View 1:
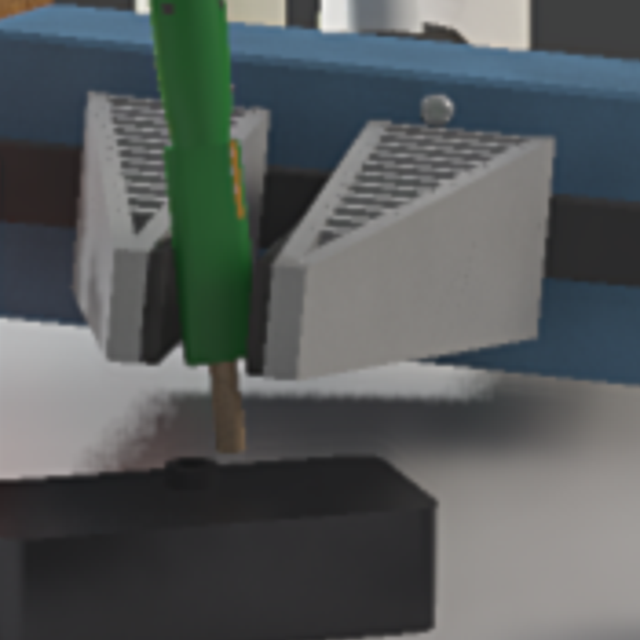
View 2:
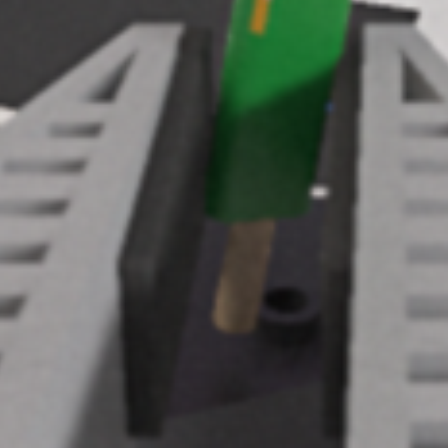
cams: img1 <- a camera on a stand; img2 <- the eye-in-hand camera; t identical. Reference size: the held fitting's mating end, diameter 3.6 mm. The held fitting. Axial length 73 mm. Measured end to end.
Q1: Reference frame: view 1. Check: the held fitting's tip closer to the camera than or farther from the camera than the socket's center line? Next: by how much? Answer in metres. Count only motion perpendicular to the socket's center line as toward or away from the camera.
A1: farther, 0.0036 m

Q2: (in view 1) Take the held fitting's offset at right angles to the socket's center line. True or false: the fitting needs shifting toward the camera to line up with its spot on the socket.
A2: True

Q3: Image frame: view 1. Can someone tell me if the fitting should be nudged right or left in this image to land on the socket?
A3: It should be nudged left.

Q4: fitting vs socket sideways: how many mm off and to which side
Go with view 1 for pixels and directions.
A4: 4.9 mm, right

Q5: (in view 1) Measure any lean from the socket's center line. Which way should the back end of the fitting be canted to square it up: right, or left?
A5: It should be canted right.

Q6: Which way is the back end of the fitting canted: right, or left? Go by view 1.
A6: It's canted left.
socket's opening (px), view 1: (191, 463)
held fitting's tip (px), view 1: (231, 450)
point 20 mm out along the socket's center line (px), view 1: (193, 302)
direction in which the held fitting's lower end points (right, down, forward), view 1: [0.09, 0.99, 0.04]
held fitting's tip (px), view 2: (234, 321)
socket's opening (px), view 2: (286, 299)
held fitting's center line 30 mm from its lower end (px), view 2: (292, 7)
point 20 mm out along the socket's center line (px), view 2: (297, 98)
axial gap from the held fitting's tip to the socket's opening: 0.0007 m
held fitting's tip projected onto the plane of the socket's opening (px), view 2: (234, 328)
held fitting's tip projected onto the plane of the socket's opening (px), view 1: (231, 456)

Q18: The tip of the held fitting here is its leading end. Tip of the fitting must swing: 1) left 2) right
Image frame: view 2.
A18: 2

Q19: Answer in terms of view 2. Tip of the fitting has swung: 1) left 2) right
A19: 1
